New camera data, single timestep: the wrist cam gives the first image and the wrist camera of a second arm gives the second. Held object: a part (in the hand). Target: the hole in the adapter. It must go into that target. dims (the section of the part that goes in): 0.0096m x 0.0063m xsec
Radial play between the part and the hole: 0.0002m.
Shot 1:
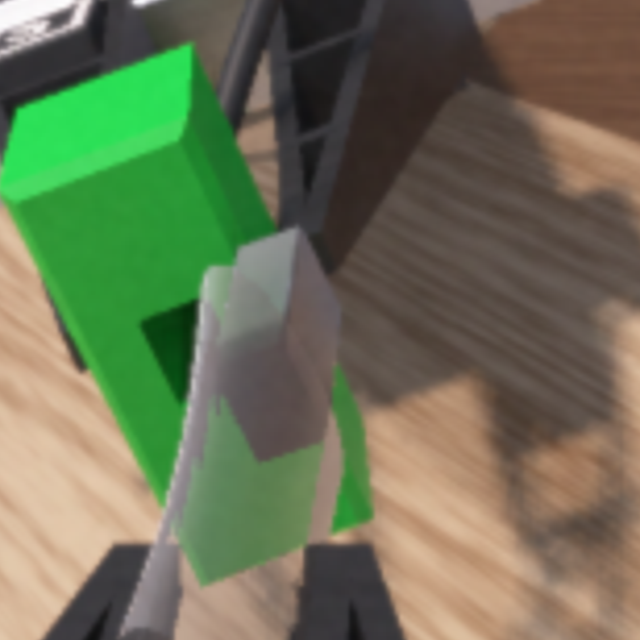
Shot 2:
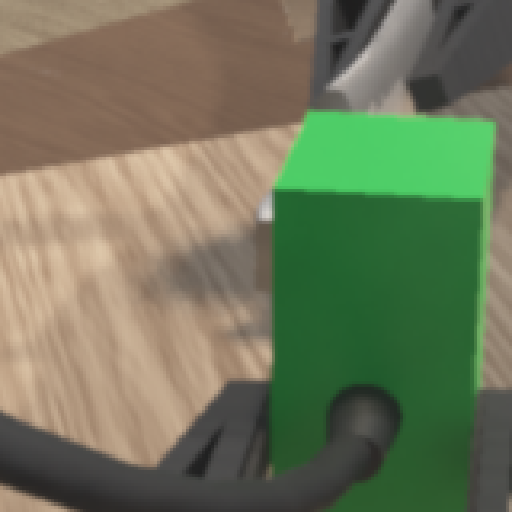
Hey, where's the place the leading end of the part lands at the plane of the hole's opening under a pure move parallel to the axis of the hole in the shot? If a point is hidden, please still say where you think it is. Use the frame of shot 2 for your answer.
[279, 263]

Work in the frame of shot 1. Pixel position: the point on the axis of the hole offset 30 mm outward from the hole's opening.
[184, 567]

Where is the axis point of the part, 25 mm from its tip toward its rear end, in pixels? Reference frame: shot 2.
[348, 155]

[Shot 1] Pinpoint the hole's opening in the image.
[193, 352]

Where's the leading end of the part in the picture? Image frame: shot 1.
[290, 272]

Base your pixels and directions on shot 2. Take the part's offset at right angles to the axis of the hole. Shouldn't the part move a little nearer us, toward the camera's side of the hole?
No

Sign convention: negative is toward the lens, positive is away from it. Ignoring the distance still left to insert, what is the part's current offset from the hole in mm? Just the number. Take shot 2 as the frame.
-1.4

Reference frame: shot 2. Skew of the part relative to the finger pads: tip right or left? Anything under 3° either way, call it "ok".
ok

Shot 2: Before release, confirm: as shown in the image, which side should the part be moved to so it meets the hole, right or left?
Right

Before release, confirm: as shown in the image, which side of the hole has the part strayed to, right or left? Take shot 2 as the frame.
Left

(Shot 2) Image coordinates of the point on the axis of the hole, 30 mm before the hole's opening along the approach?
[422, 180]

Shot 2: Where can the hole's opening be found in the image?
[391, 309]

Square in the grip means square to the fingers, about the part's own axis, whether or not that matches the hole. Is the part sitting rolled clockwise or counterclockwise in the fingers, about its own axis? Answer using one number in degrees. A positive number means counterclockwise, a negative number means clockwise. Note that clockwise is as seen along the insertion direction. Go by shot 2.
23

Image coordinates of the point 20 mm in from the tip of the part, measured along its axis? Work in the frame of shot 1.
[270, 406]

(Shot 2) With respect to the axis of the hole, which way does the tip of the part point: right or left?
Left

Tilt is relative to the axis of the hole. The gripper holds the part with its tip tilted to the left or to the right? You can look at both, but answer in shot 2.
The tip is tilted to the left.

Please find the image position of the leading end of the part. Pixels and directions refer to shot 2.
[281, 258]

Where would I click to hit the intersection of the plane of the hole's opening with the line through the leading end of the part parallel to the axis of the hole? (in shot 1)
[290, 267]

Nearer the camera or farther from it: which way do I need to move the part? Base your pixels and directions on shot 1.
Farther from it.

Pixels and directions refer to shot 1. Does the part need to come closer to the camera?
No.

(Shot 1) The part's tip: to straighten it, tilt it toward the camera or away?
Away, by 2°.

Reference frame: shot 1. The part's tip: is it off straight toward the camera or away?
Toward, by 2°.

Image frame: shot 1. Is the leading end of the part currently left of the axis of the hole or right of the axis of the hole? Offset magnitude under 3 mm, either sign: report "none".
Right
